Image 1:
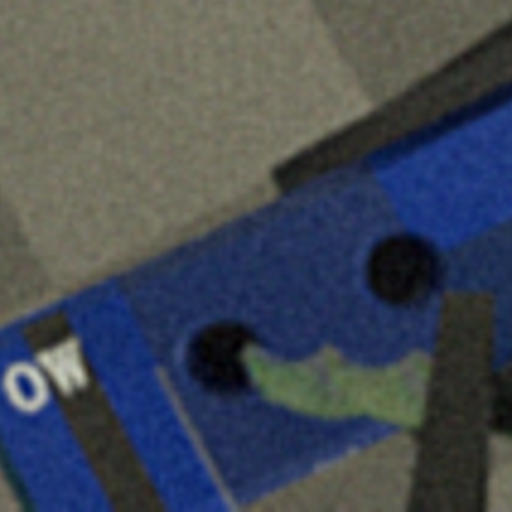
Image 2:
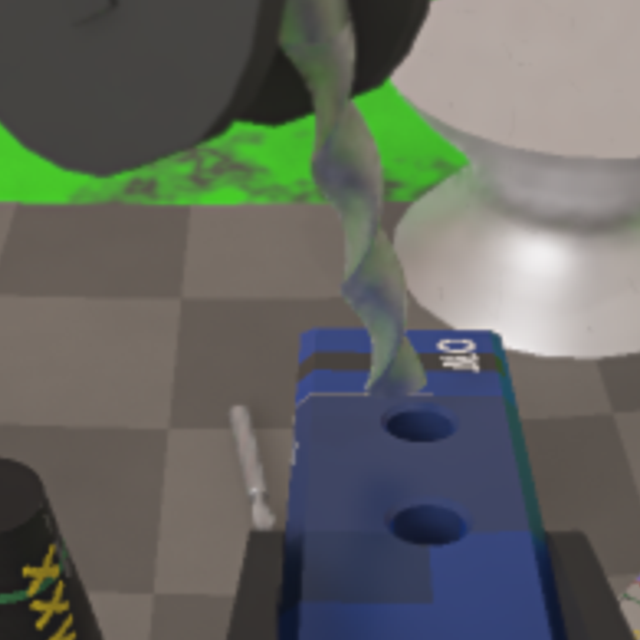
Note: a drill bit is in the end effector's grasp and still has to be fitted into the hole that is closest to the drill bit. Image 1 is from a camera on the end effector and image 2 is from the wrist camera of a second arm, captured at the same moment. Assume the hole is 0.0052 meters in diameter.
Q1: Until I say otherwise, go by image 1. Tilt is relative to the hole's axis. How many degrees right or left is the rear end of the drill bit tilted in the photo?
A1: 25° right.
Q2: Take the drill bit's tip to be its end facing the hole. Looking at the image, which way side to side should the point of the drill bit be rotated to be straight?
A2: Right
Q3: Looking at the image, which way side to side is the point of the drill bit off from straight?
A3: Left
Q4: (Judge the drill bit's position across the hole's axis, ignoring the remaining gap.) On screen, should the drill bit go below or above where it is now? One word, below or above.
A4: above
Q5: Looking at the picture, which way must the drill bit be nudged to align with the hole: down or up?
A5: Up
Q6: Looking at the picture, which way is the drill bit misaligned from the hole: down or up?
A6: Down
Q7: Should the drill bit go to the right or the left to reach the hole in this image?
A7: The left
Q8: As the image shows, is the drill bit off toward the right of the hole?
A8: Yes
